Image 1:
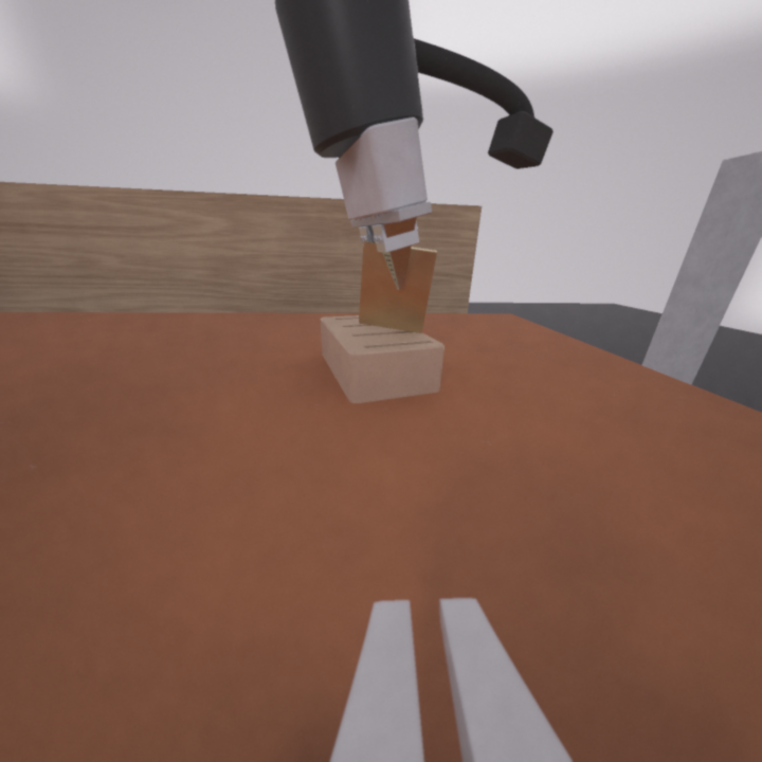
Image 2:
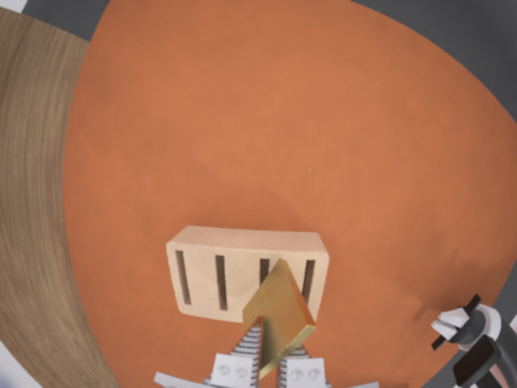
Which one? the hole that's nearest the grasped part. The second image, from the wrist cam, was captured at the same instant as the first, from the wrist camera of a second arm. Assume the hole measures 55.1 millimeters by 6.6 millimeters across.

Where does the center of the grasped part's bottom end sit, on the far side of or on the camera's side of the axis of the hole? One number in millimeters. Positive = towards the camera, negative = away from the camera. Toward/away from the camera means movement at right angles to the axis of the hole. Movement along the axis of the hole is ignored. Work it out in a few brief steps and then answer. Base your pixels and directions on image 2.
Image 2: leading end at [263, 287], hole at [263, 289]
Image 1: leading end at [390, 327], hole at [384, 333]
Let g be the gap along the axis, d the offset away from image 2's camera, and s the offset to the right in image 2
s ≈ -0.6 mm
In image 2 it looks -1.4 mm out along the axis: 0.62 g + 0.79 d = -1.4
In image 1 it looks 5.2 mm out along the axis: 0.97 g - 0.08 d - 0.24 s = 5.2
Solving: g = 4.8 mm, d = -5.5 mm
=> 5.5
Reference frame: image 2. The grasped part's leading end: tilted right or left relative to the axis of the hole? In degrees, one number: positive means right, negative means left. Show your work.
Leading end at [263, 287]
50 mm back along its center line: [274, 340]
If it were straight, that would be at [256, 340]
The difference has a component of 17.0 px right
At about 1.89 px/mm, that's 17.0 / 1.89 = 9.0 mm
Its rear end leans asin(9.0 / 50) = 10° that way, so its leading end points left
=> -10
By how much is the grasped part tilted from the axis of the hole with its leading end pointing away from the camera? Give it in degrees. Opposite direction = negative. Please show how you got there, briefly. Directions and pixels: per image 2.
Leading end at [263, 287]
50 mm back along its center line: [274, 340]
If it were straight, that would be at [256, 340]
The difference has a component of 1.2 px towards the camera
At about 1.07 px/mm, that's 1.2 / 1.07 = 1.1 mm
Its rear end leans asin(1.1 / 50) = 1° that way, so its leading end points away from the camera
=> 1
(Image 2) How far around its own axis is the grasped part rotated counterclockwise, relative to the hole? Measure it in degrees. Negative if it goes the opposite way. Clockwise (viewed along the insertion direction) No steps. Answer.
-29
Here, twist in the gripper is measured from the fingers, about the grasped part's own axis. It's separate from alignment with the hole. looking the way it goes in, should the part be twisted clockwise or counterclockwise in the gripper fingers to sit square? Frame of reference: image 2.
counterclockwise
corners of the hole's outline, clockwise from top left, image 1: [351, 334], [412, 330], [415, 332], [353, 336]
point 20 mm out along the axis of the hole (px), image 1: [384, 309]
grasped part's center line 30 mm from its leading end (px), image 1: [394, 291]
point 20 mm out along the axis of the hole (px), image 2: [261, 306]
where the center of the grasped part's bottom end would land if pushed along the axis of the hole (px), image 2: [263, 283]
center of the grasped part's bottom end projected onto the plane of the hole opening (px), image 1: [390, 332]
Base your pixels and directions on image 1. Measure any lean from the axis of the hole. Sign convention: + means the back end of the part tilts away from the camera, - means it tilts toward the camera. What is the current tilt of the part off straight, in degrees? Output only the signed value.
-9
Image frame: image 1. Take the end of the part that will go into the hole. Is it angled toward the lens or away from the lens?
Away from the lens
